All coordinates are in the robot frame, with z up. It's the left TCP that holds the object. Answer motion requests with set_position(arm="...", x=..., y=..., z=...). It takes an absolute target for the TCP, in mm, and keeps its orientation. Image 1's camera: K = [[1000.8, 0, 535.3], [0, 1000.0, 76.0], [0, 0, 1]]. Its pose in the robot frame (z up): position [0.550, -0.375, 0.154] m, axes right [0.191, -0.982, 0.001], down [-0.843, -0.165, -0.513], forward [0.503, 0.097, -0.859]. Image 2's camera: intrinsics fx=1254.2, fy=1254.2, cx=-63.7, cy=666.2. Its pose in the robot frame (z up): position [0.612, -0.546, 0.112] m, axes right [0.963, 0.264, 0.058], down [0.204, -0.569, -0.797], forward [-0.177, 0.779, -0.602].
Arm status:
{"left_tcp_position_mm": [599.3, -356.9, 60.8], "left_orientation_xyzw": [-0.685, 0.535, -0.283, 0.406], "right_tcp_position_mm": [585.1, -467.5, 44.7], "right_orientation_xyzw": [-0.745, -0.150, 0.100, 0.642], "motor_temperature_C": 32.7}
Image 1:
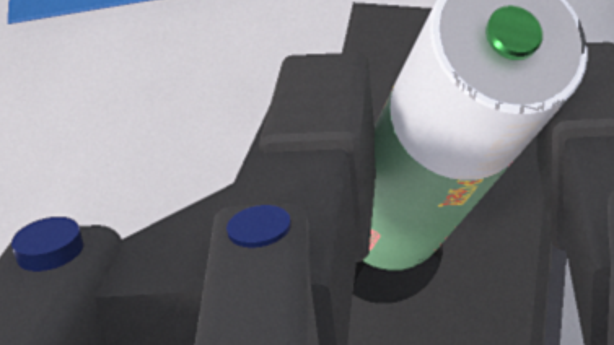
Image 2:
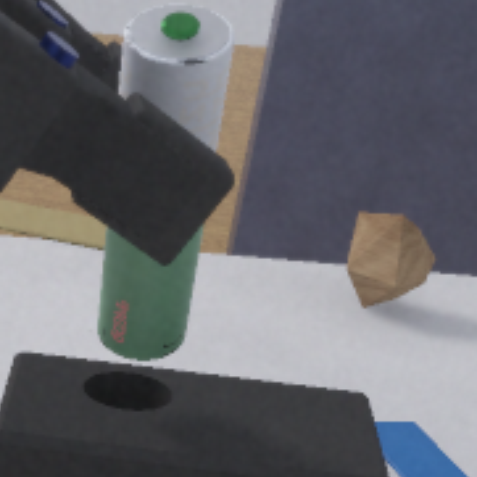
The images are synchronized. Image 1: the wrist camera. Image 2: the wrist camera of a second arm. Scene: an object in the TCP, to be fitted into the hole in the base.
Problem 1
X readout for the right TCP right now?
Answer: 585.1 mm

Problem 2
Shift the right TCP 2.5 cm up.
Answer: set_position(arm="right", x=585.1, y=-467.5, z=69.7)

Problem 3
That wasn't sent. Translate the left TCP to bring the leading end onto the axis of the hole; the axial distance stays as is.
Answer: set_position(arm="left", x=598.6, y=-355.1, z=60.8)
